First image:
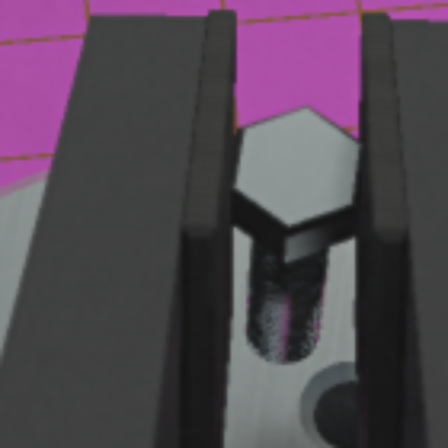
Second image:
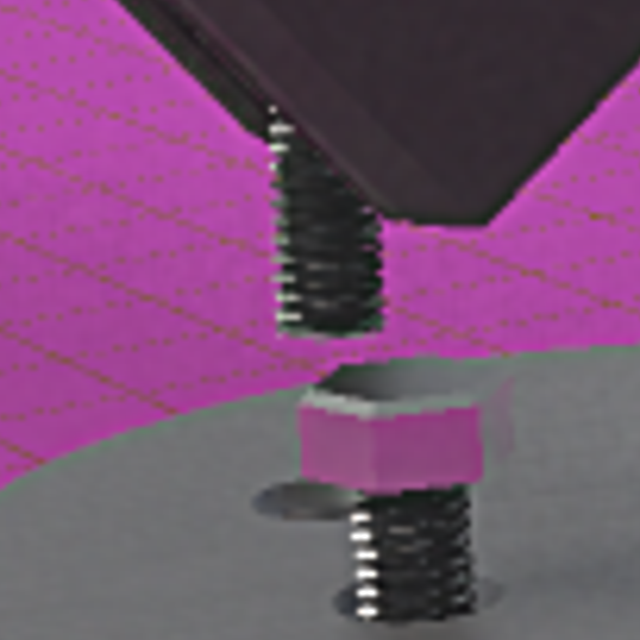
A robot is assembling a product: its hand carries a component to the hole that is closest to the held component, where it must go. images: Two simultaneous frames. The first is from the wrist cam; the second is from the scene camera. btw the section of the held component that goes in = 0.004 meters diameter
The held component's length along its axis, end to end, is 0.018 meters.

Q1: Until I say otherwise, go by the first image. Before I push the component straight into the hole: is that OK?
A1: No. Tilt the component's top 3° farther from the camera, pivoting on its lower end. Shift the component 4 mm right and 1 mm closer to the camera. Then push it straight in.
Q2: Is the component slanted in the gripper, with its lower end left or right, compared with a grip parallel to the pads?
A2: left
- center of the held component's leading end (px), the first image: [282, 331]
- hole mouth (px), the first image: [353, 409]
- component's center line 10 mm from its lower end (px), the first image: [290, 244]
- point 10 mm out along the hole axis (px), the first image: [358, 320]
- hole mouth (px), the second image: [331, 498]
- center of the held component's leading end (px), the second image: [331, 330]
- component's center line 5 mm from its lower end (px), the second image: [326, 186]
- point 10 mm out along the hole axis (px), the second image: [312, 221]
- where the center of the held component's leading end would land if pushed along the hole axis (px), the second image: [344, 526]
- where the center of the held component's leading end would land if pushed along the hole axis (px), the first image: [282, 394]
